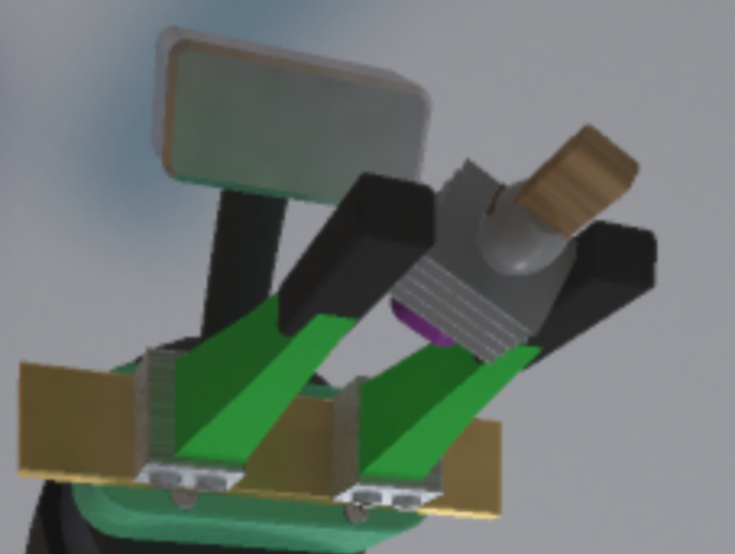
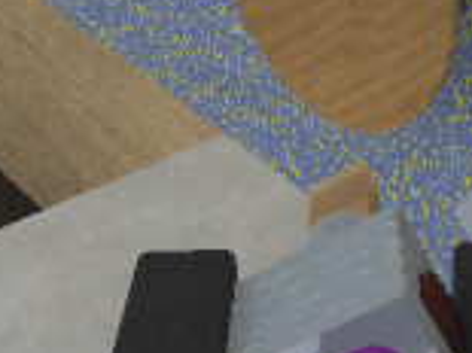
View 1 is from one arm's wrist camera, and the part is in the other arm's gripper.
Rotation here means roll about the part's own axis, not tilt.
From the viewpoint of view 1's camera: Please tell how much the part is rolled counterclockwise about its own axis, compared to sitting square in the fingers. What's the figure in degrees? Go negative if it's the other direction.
-27
